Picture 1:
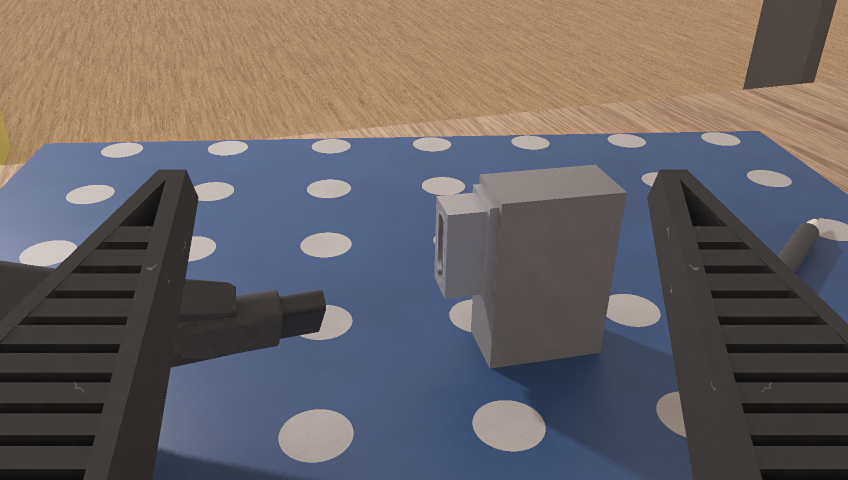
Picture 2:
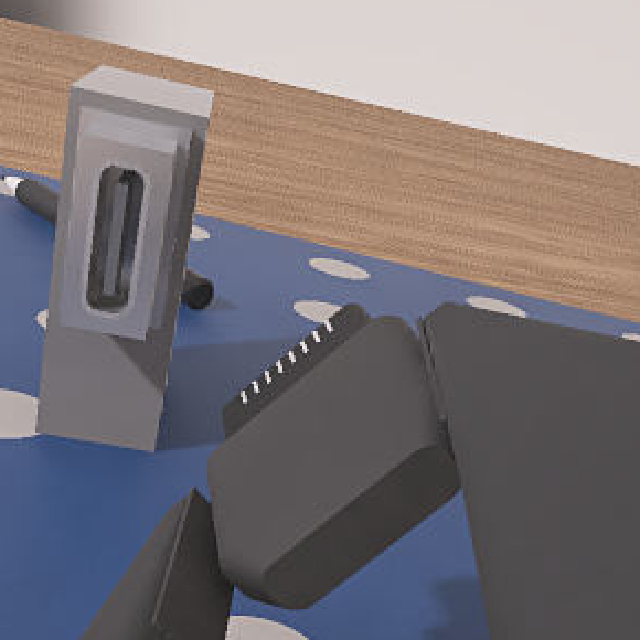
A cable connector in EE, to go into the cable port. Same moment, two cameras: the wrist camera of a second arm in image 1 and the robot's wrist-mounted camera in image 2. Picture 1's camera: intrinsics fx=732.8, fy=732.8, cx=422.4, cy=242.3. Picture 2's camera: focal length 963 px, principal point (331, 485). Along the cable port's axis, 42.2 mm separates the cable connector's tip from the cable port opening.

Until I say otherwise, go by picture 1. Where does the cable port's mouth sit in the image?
(440, 247)
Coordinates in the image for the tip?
(320, 311)
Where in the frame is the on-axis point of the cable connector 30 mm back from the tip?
(210, 330)
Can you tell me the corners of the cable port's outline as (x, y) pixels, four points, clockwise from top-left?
(438, 210), (444, 220), (442, 283), (437, 273)
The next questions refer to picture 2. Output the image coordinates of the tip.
(298, 372)
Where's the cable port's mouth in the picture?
(114, 242)
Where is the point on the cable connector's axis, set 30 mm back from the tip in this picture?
(343, 485)
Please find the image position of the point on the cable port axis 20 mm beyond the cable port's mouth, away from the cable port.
(98, 277)
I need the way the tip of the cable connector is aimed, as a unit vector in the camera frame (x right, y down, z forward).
[-0.18, -0.48, 0.86]
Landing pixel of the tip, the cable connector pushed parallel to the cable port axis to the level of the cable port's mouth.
(285, 279)
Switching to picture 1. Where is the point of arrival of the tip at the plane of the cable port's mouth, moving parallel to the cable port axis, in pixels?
(464, 294)
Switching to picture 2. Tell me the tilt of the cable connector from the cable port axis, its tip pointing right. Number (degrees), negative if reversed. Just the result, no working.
-6
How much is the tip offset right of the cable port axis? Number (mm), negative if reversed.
27
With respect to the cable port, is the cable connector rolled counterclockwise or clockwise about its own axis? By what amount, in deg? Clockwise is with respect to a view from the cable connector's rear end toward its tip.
Clockwise, 38 degrees
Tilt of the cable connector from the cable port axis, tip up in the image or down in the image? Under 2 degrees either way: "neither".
neither
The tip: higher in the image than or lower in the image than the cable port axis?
Lower
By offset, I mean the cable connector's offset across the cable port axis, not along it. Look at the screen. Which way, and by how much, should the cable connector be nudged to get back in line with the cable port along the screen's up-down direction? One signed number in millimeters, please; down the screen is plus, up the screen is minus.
-7 mm
